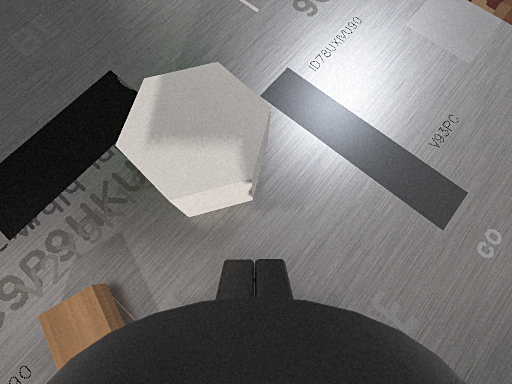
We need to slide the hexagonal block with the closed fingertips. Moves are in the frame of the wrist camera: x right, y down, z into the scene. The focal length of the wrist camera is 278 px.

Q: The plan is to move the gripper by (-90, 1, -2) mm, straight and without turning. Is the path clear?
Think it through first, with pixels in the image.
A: Path of the gripper's tip: (254, 279) to (41, 284)
Height above the table: 26 mm to 27 mm
Nothing is in the way.
Answer: Yes

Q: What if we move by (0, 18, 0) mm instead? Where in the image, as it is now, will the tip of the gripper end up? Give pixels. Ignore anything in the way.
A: (254, 320)

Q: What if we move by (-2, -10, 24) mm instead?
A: (250, 245)
